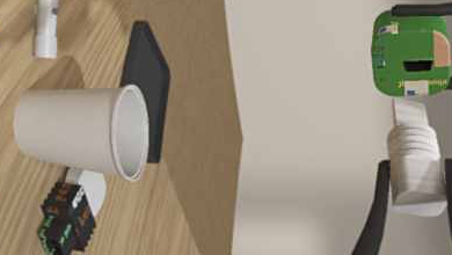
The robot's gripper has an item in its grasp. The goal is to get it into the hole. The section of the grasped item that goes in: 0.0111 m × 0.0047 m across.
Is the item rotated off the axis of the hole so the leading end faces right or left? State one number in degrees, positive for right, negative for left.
-4
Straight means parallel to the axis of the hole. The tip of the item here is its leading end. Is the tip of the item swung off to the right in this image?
No.
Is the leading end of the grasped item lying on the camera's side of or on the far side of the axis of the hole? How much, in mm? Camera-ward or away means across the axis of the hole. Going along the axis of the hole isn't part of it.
camera's side, 0.2 mm
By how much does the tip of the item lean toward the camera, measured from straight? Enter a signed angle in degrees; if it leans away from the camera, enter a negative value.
3°
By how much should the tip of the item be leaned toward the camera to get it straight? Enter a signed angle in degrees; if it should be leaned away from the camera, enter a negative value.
-3°
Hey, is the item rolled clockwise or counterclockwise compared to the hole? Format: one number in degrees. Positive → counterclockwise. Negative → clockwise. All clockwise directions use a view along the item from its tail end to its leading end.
-21
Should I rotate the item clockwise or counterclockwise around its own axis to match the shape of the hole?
counterclockwise
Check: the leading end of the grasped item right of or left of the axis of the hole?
left
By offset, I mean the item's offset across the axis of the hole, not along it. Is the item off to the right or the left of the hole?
It's off to the left.
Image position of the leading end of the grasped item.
(406, 105)
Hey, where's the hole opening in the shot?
(417, 66)
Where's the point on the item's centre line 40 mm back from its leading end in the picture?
(420, 199)
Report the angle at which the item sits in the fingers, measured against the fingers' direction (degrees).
12 degrees
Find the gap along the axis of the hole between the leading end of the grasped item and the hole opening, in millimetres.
24.5 mm
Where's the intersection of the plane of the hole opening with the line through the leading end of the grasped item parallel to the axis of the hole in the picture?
(406, 65)
